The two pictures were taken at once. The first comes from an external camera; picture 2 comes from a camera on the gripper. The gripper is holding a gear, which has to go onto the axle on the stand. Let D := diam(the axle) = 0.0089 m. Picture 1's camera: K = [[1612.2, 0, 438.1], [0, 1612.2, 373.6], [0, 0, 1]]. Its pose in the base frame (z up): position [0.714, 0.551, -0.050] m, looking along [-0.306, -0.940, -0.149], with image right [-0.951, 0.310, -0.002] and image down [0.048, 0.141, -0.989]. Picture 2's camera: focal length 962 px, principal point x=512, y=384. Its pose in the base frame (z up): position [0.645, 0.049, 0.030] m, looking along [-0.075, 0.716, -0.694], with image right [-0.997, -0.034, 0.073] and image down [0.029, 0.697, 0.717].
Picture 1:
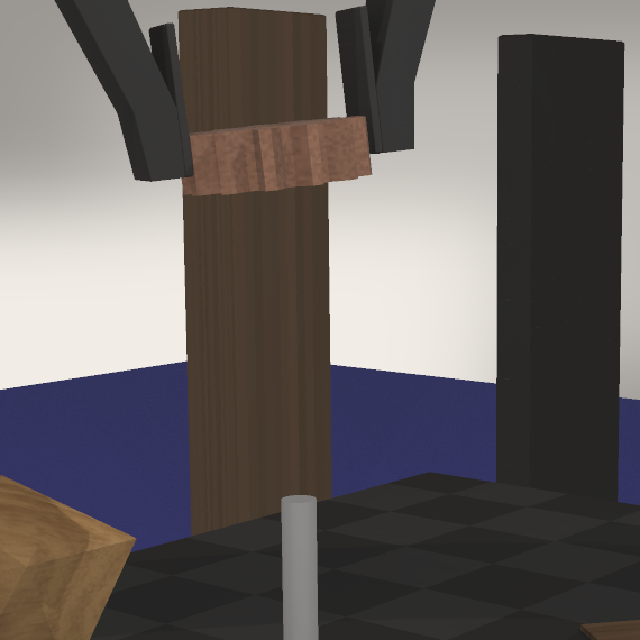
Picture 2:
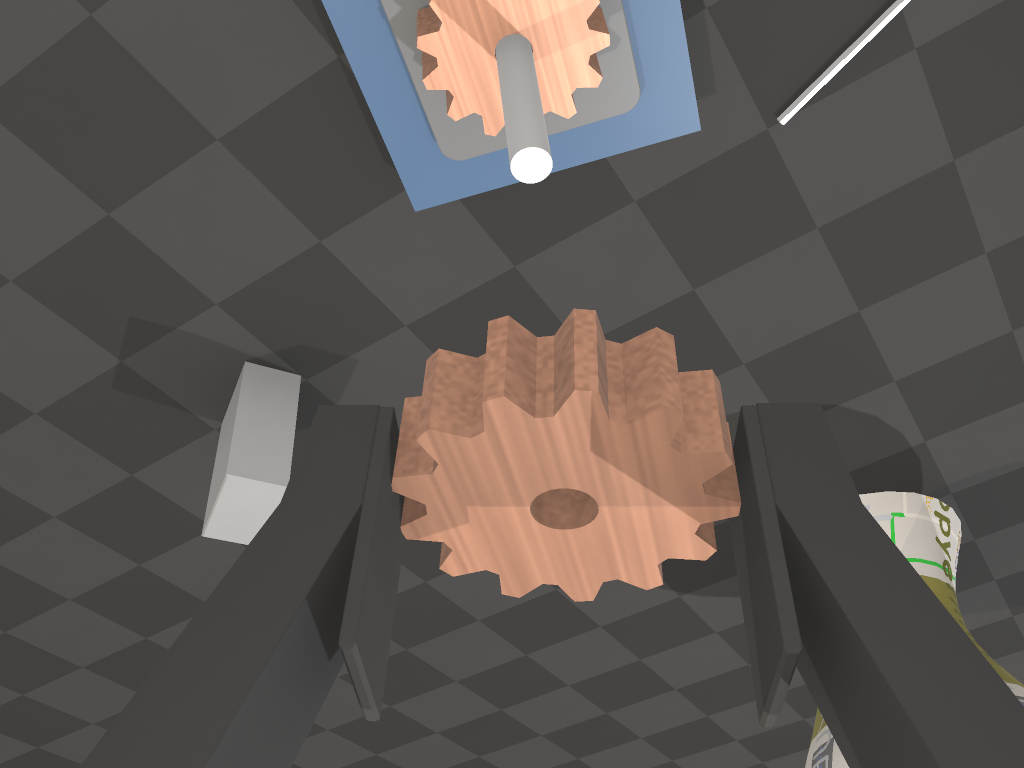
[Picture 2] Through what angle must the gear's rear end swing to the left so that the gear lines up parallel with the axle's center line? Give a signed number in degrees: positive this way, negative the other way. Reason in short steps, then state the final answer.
Leading end at x=564, y=429
10 mm back along its center line: x=564, y=483
If it were straight, that would be at x=572, y=483
The difference has a component of 7.7 px to the left
At about 7.21 px/mm, that's 7.7 / 7.21 = 1.1 mm
Its rear end leans asin(1.1 / 10) = 6° that way, so its leading end points to the right
Answer: -6
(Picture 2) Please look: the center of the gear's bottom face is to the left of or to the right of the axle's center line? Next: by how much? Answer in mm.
Left, 1.3 mm
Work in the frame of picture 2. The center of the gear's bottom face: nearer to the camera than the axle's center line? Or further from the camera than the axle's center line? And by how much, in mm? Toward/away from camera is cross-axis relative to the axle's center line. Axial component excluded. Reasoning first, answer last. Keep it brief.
Picture 2: leading end at x=564, y=429, axle at x=531, y=165
Picture 1: leading end at x=278, y=183, axle at x=298, y=499
Let g be the gap along the axis, d the offset away from picture 2's camera, and s the offset to the right in picture 2
s ≈ -1.3 mm
In picture 2 it looks 37.9 mm out along the axis: 0.55 g + 0.83 d = 37.9
In picture 1 it looks 78.5 mm out along the axis: 0.97 g - 0.21 d + 0.09 s = 78.5
Solving: g = 79.5 mm, d = -7.0 mm
Answer: Nearer, 7.0 mm
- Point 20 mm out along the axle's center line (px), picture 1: x=297, y=421
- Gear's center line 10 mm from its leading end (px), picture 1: x=273, y=143
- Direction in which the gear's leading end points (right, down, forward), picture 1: [0.10, 0.98, 0.19]
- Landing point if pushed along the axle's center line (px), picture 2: x=520, y=137
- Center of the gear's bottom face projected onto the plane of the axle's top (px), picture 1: x=283, y=494
